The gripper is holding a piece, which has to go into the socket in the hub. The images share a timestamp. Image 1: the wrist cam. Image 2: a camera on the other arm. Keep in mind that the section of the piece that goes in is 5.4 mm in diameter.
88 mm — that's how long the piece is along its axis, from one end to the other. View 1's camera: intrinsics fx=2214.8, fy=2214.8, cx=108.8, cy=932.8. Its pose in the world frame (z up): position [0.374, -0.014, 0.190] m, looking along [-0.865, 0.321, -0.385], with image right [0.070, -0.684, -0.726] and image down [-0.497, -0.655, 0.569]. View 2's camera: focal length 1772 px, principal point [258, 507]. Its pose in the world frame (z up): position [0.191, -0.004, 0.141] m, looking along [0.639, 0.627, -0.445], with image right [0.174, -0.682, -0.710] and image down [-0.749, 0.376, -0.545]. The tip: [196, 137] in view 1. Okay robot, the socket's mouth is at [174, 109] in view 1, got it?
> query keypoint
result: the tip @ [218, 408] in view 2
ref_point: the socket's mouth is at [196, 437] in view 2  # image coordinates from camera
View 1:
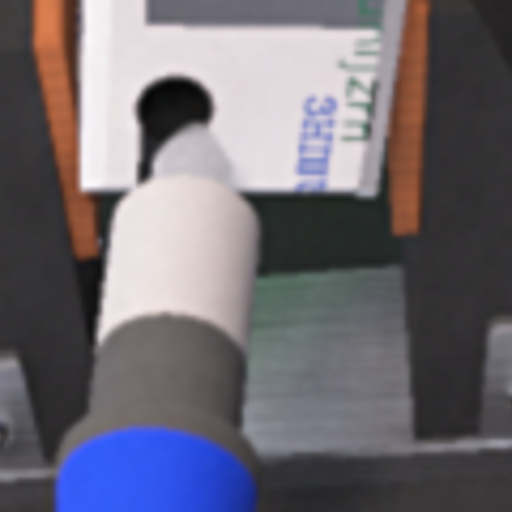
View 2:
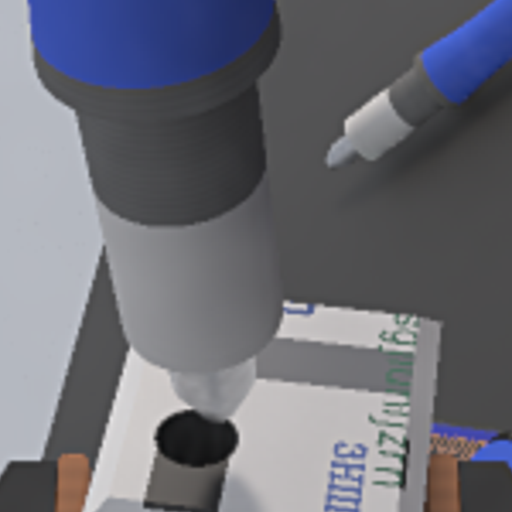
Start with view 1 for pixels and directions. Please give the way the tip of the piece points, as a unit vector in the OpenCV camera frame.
[0.10, -0.89, 0.45]
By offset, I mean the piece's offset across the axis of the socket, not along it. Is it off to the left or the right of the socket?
right
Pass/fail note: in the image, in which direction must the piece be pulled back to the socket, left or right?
Left
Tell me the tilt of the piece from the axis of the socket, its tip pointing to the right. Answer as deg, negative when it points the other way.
7.2
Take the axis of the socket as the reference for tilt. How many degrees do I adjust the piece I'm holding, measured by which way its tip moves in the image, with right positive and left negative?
-7.2°
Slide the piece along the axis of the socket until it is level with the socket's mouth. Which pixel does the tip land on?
[195, 110]
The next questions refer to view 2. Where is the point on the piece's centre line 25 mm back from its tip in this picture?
[167, 102]
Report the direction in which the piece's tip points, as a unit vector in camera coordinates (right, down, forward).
[0.09, 0.61, 0.78]
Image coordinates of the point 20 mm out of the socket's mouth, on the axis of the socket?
[200, 187]
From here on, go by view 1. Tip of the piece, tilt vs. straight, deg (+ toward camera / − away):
6.4°
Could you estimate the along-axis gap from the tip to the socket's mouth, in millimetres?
2.9 mm
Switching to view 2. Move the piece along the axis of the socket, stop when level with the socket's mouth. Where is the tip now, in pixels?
[218, 440]
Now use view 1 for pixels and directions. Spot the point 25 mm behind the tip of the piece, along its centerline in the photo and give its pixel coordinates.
[165, 419]
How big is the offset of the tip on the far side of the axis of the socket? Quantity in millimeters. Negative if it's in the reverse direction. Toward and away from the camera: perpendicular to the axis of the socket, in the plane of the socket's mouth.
0.2
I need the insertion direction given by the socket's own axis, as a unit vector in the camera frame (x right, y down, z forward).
[-0.02, -0.83, 0.56]
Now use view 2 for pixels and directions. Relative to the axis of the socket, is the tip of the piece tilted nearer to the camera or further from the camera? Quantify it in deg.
further, 6.2°
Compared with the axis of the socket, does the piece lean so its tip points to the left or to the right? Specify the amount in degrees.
right, 7.4°
